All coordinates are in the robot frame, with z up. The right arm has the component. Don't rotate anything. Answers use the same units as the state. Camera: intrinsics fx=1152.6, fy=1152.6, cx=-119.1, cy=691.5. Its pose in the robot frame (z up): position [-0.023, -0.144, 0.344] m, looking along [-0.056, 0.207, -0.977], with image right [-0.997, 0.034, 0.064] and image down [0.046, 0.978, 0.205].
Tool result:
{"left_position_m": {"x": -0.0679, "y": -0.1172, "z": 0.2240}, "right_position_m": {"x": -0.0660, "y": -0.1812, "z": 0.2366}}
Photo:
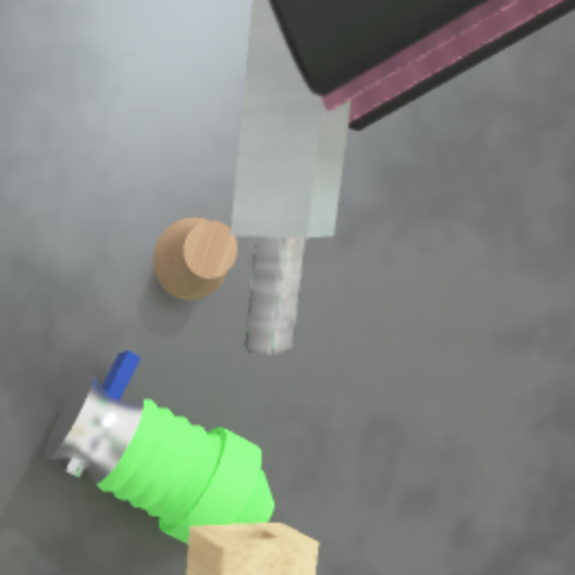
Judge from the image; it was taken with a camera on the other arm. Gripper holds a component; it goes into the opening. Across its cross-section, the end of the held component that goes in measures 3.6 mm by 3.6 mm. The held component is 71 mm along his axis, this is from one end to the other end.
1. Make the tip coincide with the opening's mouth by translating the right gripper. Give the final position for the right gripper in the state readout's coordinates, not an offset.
{"x": -0.0660, "y": -0.1634, "z": 0.2340}
